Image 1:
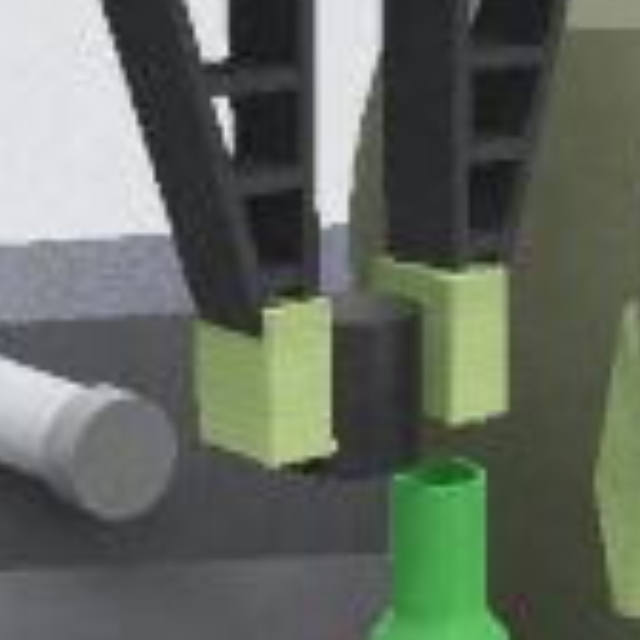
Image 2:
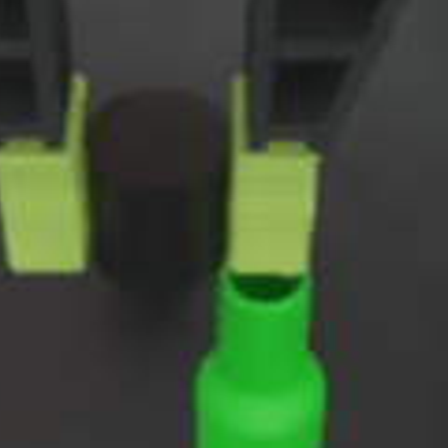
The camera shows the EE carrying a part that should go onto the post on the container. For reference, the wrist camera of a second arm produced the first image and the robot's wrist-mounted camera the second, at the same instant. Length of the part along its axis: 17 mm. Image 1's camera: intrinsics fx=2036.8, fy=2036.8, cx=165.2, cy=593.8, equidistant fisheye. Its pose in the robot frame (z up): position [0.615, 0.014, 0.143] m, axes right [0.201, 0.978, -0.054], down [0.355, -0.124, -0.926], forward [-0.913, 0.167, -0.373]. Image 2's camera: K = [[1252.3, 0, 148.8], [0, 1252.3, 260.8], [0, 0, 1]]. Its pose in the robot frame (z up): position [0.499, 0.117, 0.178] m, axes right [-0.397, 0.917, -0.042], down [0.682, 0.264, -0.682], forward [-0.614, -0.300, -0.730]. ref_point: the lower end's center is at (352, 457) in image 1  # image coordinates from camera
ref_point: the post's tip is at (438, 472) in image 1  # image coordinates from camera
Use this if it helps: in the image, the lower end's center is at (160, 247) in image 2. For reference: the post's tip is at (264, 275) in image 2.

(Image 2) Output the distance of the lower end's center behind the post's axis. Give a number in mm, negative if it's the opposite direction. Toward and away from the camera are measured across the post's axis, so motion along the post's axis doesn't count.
0.4
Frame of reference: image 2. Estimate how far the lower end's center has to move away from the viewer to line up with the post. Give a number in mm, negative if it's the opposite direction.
-0.4
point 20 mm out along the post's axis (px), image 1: (436, 304)
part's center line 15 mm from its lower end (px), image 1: (351, 326)
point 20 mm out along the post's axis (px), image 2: (269, 149)
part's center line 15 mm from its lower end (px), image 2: (158, 151)
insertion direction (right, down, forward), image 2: [0.04, 0.68, 0.73]
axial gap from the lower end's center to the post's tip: 4.5 mm
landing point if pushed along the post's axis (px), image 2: (161, 273)
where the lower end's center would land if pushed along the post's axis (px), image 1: (353, 495)
